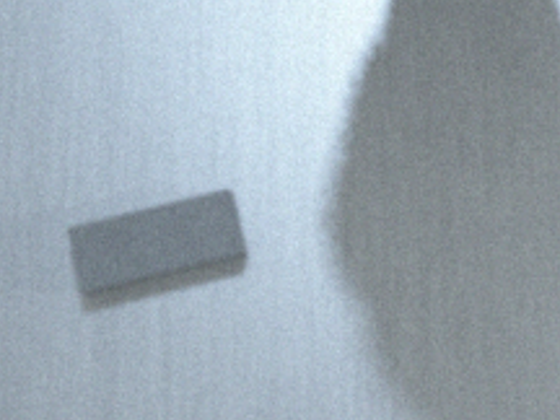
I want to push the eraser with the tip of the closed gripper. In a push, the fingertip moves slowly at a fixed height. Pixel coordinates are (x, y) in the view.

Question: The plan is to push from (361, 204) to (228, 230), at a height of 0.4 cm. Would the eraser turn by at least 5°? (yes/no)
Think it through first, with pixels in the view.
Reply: In the view, it goes mostly left.
The center of mass is at (159, 242).
The push's line passes through the center of mass.
Pushing left, through the center of mass, slides it with almost no turn.
Answer: no
